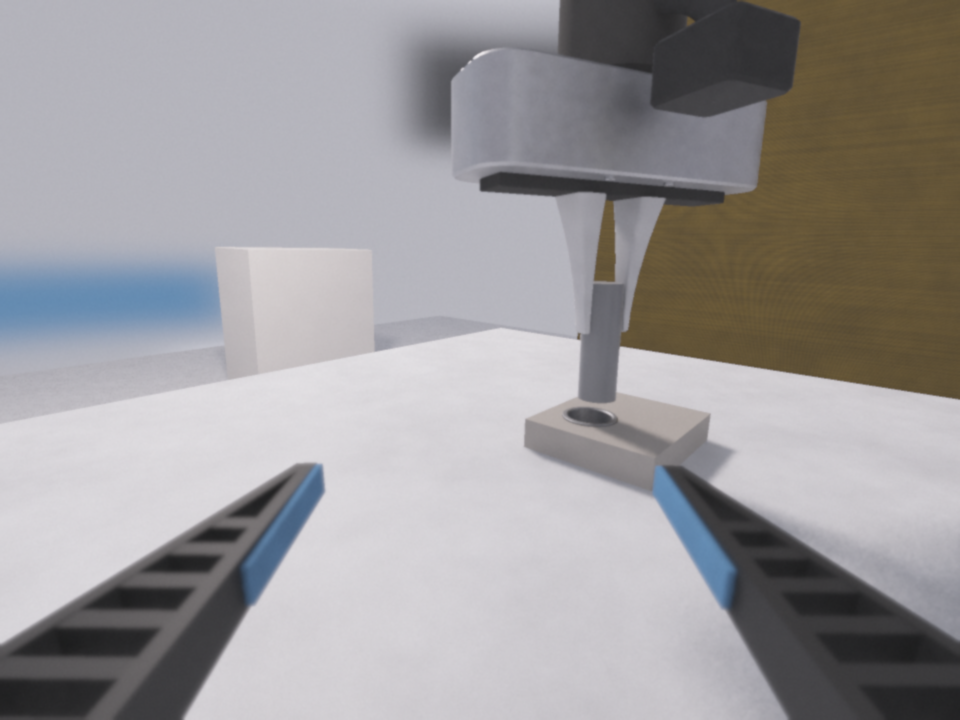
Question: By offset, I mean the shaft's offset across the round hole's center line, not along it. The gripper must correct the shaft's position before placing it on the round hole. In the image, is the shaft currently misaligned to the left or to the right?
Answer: To the right

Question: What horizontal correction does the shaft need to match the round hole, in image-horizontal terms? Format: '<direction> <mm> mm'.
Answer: left 2.8 mm
